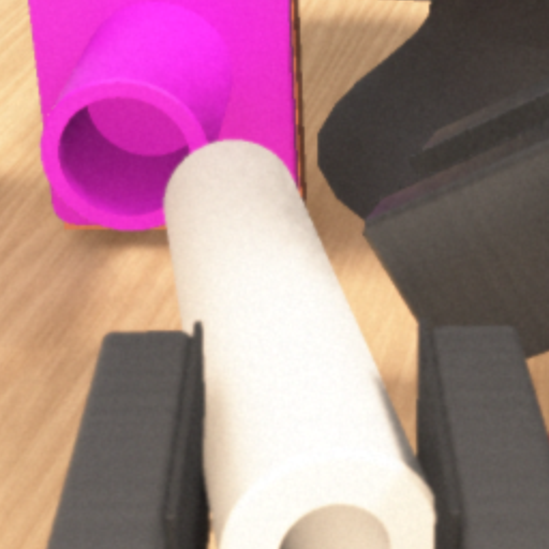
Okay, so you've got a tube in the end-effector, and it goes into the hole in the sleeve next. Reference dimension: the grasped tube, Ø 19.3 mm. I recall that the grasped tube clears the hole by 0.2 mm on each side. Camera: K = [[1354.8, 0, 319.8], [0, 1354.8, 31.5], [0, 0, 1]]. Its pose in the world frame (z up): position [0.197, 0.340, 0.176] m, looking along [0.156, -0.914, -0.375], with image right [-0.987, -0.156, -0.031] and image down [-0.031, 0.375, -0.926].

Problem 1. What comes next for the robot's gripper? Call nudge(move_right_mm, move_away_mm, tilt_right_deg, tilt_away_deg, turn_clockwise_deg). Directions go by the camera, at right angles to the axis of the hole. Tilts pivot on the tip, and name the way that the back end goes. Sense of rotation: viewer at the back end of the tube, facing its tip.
nudge(-16.8, 0.3, -9, 12, 0)
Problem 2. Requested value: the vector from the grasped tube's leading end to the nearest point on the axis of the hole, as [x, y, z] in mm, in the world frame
[15.9, 1.7, 5.2]
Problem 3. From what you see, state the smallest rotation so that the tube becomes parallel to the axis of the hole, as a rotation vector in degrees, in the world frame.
[-9, -1, -13]
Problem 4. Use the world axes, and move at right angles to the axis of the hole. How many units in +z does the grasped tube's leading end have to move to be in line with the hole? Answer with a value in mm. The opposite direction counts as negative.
5.2
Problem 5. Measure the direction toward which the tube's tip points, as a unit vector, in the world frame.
[0.32, -0.94, -0.15]
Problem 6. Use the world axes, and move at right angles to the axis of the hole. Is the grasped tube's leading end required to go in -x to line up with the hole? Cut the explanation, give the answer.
no
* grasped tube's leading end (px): [230, 203]
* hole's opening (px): [124, 157]
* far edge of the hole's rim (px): [108, 212]
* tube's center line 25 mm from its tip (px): [250, 271]
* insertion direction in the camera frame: [0.05, -0.38, 0.92]
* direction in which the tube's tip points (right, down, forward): [-0.16, -0.22, 0.96]
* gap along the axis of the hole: 4.5 mm
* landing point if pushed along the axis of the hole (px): [234, 188]
